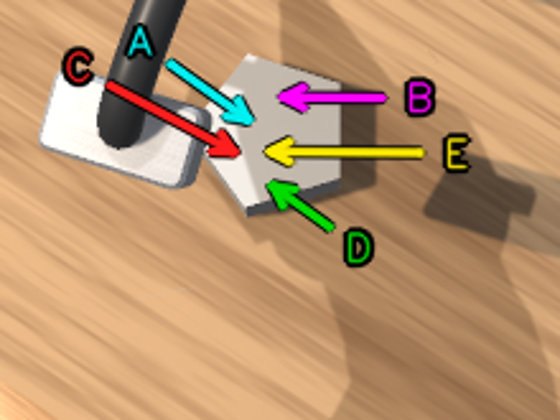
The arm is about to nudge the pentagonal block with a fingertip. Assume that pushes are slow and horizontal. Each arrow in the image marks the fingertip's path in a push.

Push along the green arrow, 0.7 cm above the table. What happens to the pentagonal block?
It slides, and turns clockwise by about 20° (seen from above).
